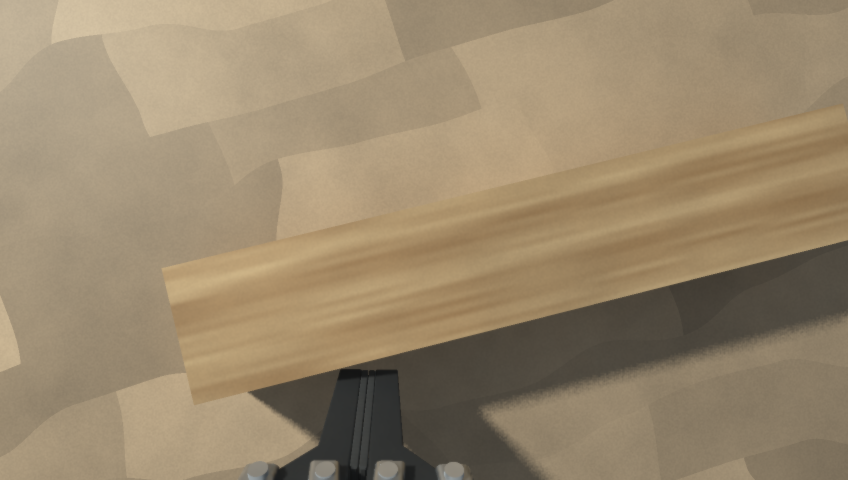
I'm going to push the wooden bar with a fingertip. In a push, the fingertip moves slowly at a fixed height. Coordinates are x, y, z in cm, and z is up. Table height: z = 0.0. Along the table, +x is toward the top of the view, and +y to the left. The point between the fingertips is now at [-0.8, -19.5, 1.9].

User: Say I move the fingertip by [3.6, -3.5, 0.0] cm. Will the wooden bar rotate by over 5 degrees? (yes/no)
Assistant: yes

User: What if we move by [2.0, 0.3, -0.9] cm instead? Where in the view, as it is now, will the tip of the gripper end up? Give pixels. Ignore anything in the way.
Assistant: [363, 323]

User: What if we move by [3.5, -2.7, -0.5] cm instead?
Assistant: [458, 277]
